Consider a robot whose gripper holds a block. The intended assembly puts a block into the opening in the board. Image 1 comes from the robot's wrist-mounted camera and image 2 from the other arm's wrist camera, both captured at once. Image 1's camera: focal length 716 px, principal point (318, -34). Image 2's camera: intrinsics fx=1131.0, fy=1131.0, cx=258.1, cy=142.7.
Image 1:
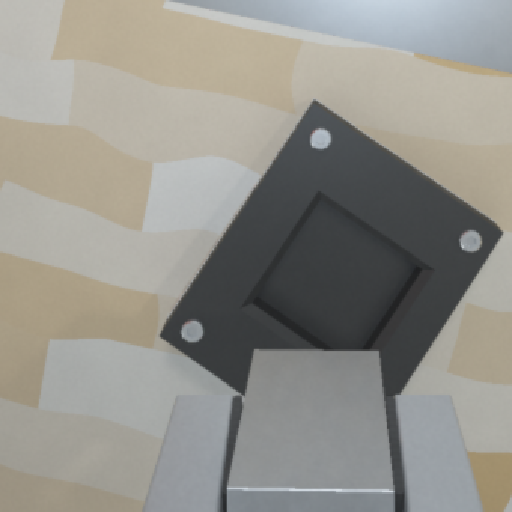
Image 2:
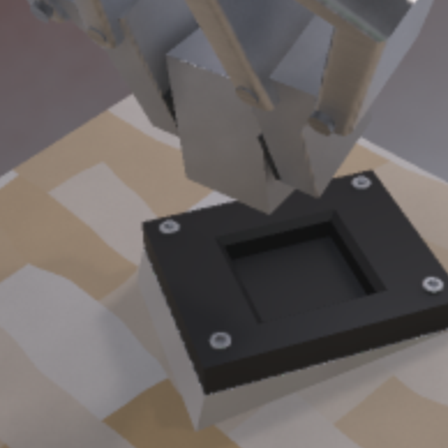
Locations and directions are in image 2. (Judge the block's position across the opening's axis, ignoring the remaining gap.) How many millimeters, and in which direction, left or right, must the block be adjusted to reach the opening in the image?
9 mm, right
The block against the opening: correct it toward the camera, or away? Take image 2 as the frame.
away
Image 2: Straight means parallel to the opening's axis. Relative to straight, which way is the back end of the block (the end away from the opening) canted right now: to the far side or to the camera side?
Camera side
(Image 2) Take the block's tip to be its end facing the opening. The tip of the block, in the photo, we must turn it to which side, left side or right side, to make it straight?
left
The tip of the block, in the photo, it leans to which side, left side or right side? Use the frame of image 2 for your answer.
right
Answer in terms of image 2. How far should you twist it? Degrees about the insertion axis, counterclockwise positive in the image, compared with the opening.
-34.0
